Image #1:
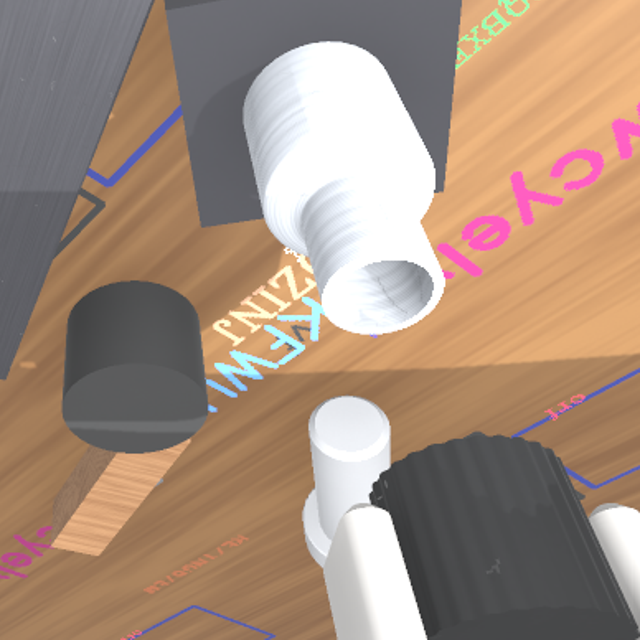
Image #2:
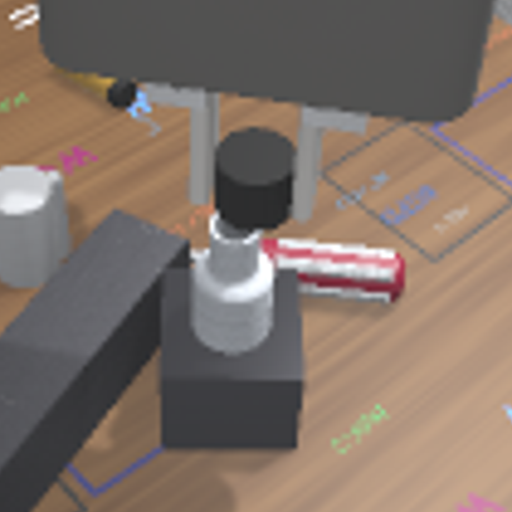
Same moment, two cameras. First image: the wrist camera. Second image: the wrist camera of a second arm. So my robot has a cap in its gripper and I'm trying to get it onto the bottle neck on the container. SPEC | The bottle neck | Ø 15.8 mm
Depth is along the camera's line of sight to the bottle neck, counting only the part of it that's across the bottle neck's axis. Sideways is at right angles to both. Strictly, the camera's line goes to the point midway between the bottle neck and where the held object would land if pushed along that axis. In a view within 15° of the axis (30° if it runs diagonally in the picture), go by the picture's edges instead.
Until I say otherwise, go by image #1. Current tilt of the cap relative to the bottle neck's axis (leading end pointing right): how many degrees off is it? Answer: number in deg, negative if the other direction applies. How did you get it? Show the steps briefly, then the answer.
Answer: Leading end at [463, 487]
10 mm back along its center line: [492, 568]
If it were straight, that would be at [493, 567]
The difference has a component of 1.5 px left
At about 9.52 px/mm, that's 1.5 / 9.52 = 0.2 mm
Its tail end leans asin(0.2 / 10) = 1° that way, so its leading end points right
Answer: 1

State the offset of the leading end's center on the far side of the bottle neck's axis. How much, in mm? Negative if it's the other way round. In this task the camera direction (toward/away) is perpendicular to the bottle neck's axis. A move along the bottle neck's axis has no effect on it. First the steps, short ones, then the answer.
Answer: Image #1: leading end at [463, 487], bottle neck at [383, 295]
Image #2: leading end at [254, 203], bottle neck at [235, 225]
Let g be the gap along the axis, d the offset away from image #1's camera, and s the offset to the right in image #1
s ≈ 1.2 mm
In image #1 it looks 24.6 mm out along the axis: 0.74 g + 0.67 d - 0.01 s = 24.6
In image #2 it looks 6.2 mm out along the axis: 0.69 g - 0.69 d + 0.21 s = 6.2
Solving: g = 21.6 mm, d = 12.9 mm
Answer: 12.9

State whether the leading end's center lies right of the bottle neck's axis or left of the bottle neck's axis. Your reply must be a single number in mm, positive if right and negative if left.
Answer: 1.2
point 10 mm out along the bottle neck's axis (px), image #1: [403, 353]
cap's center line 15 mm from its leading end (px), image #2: [255, 165]
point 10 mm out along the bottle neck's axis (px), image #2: [236, 201]
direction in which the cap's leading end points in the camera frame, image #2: [-0.04, 0.68, 0.73]
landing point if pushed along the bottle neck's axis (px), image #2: [251, 255]
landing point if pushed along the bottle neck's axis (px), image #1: [413, 351]
